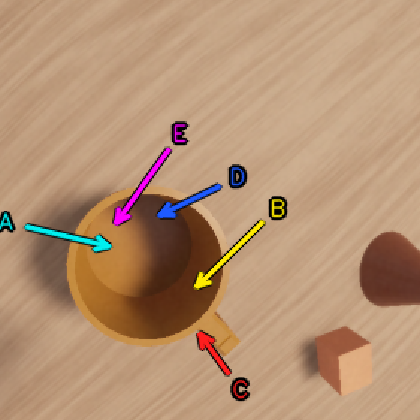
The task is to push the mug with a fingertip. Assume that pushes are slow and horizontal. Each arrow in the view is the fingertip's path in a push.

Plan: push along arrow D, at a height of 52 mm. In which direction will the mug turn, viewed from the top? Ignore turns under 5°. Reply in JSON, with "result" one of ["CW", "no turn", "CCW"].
{"result": "CCW"}
